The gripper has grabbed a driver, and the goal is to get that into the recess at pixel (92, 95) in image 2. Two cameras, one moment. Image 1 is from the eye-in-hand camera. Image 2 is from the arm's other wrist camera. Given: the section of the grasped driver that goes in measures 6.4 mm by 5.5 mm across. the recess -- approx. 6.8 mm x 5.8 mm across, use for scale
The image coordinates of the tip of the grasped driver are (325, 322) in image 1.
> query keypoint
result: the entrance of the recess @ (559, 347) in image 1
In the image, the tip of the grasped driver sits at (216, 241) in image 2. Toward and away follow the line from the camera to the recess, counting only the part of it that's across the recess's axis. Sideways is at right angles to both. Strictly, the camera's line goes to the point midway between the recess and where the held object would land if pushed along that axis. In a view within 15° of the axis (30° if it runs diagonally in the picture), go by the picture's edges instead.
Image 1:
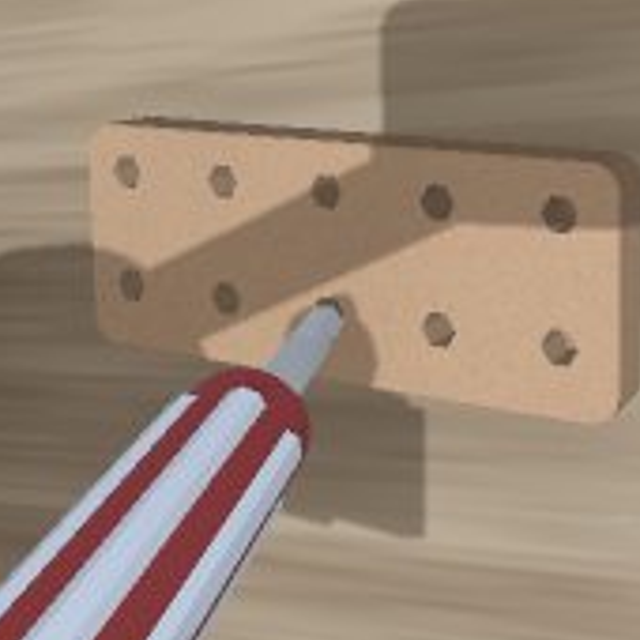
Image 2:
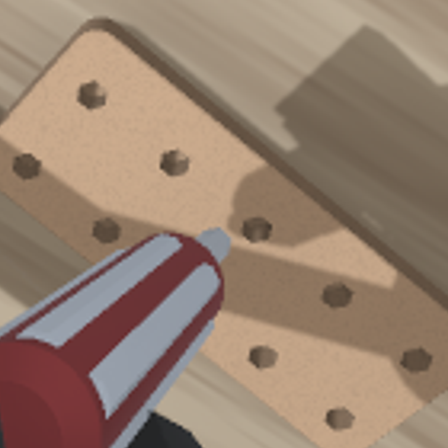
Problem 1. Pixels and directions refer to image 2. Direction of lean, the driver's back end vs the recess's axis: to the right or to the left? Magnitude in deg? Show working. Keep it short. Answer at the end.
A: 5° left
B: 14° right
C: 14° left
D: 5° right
Tip at (216, 241)
50 mm back along its center line: (151, 302)
If it were straight, that would be at (230, 400)
The difference has a component of 84.3 px to the left
At about 6.82 px/mm, that's 84.3 / 6.82 = 12.4 mm
Its back end leans asin(12.4 / 50) = 14° that way, so its tip points to the right
Answer: C
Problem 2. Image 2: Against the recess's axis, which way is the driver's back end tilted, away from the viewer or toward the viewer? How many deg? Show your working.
Tip at (216, 241)
50 mm back along its center line: (151, 302)
If it were straight, that would be at (230, 400)
The difference has a component of 76.0 px toward the viewer
At about 5.64 px/mm, that's 76.0 / 5.64 = 13.5 mm
Its back end leans asin(13.5 / 50) = 16° that way, so its tip points away from the viewer
Answer: Toward, 16°
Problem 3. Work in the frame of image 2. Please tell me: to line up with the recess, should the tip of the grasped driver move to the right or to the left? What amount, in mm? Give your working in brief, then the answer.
Tip at (216, 241), recess at (92, 95)
Gap along the axis ≈ 12.2 mm
Pushed straight in, it lands at (214, 214)
Its miss has a component of 127.5 px to the right
Scale that way ≈ 4.87 px/mm
Offset = 127.5 / 4.87 = 26.2 mm
Answer: Left, 26.2 mm
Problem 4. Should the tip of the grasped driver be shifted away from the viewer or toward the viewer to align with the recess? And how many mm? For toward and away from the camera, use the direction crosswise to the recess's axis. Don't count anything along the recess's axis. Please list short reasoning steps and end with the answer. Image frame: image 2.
Image 2: tip at (216, 241), recess at (92, 95)
Image 1: tip at (325, 322), recess at (559, 347)
Let g be the gap along the axis, d the offset away from image 2's camera, and s the offset to the right in image 2
s ≈ 26.2 mm
In image 2 it looks 22.8 mm out along the axis: 0.34 g + 0.92 d - 0.18 s = 22.8
In image 1 it looks 28.3 mm out along the axis: 0.52 g - 0.01 d + 0.85 s = 28.3
Solving: g = 12.1 mm, d = 25.4 mm
Answer: Toward, 25.4 mm
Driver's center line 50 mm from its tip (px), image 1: (207, 481)
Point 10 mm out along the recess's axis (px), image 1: (531, 368)
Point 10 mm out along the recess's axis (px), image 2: (88, 112)
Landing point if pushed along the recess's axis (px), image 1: (369, 301)
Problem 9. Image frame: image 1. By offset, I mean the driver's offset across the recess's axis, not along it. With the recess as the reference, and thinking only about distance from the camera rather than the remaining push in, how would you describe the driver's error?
Further from the camera than the target
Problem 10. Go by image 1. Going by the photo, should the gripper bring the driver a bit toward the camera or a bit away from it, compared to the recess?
A bit toward the camera, 28.6 mm.
